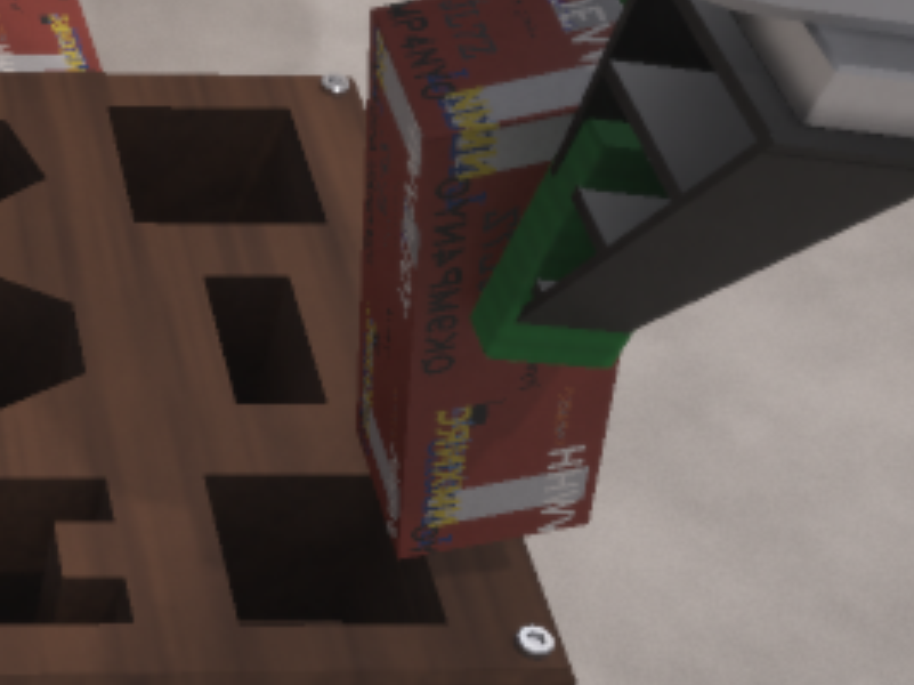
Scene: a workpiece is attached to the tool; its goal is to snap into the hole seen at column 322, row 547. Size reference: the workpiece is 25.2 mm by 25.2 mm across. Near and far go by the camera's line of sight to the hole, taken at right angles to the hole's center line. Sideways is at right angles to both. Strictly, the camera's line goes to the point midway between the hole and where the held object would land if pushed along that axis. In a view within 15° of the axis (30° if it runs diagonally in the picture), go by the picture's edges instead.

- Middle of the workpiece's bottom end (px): [468, 476]
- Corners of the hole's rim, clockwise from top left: [203, 474], [399, 474], [448, 624], [239, 626]
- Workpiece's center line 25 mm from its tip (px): [482, 338]
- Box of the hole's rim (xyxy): [203, 474, 448, 626]
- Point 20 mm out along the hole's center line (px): [360, 442]
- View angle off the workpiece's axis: 44°
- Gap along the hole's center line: 1.26 cm
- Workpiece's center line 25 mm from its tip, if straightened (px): [531, 332]
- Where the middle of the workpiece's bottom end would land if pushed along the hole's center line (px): [440, 541]
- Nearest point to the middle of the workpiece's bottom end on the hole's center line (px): [345, 482]
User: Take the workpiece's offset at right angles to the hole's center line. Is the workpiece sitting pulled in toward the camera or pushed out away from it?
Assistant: Pushed out away from the camera, 9.2 mm.
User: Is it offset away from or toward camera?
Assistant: Away
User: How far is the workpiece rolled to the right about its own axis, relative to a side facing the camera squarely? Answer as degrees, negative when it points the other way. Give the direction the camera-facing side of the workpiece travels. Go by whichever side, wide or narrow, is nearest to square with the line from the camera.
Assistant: +19
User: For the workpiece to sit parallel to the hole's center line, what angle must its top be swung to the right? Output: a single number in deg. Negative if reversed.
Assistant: +12
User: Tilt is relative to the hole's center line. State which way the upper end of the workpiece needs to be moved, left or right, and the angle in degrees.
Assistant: Right, 12 degrees
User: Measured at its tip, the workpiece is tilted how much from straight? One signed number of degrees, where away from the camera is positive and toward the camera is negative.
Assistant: +7°
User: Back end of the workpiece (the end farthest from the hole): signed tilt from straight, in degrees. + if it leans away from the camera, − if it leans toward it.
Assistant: -7°
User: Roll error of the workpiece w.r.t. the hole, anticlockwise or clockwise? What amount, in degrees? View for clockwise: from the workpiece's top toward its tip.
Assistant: 1° anticlockwise
